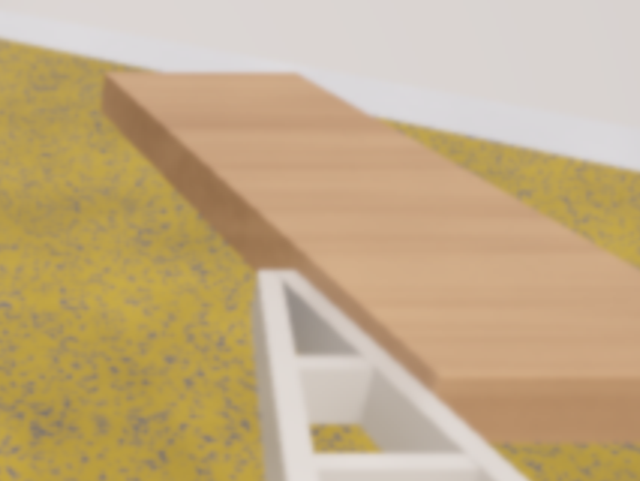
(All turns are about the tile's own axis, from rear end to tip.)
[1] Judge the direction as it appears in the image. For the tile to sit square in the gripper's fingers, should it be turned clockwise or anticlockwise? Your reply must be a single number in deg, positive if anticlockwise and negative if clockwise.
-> 0
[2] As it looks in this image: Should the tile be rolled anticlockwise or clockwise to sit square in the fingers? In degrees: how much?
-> 0°
